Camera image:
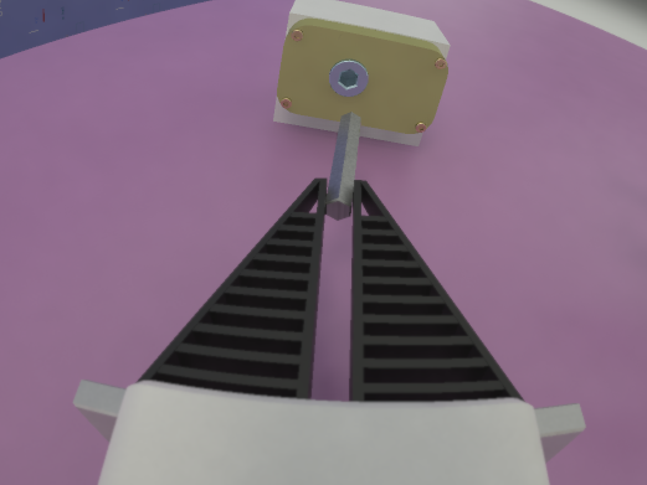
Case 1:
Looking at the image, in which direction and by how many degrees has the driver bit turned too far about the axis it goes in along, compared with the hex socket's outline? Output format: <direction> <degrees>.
counterclockwise 8.6

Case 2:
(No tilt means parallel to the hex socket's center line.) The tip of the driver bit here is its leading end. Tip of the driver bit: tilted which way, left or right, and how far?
4.6° to the right

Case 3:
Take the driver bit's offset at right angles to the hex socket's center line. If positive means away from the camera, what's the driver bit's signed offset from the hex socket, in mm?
-1.4 mm
